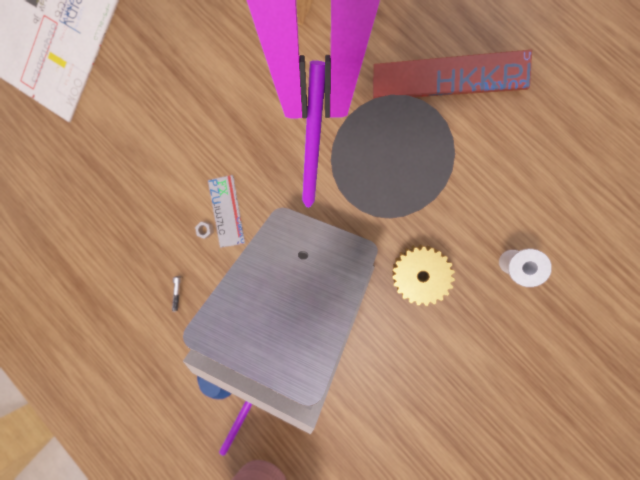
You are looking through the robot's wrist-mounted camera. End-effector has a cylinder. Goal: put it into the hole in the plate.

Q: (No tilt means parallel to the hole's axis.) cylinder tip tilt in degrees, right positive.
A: 1.6
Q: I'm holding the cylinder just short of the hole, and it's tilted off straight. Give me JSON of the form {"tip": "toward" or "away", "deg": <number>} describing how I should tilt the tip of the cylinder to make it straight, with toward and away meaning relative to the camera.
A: {"tip": "away", "deg": 8.8}
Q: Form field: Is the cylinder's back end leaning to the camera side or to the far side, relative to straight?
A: The back end leans 8.8° to the far side.
